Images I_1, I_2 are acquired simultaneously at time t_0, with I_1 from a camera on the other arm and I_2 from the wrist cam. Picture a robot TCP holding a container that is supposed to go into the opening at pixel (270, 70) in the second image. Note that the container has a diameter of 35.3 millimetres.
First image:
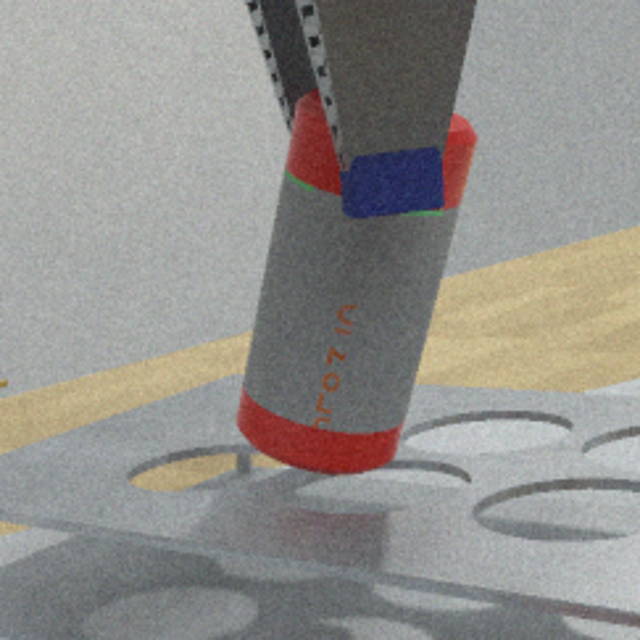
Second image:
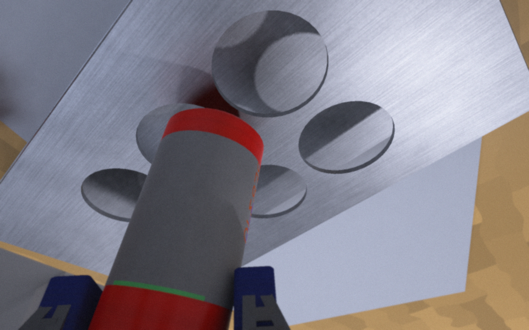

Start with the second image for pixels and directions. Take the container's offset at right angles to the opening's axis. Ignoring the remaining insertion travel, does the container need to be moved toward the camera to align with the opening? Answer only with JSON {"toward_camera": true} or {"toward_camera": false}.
{"toward_camera": true}

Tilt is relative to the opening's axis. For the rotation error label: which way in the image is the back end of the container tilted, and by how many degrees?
Left, 12°

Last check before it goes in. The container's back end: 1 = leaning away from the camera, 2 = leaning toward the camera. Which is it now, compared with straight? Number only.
1

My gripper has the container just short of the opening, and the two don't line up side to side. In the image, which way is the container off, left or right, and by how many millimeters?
Left, 18.9 mm

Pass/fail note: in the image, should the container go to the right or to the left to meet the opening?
To the right

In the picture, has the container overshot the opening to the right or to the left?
It has overshot to the left.
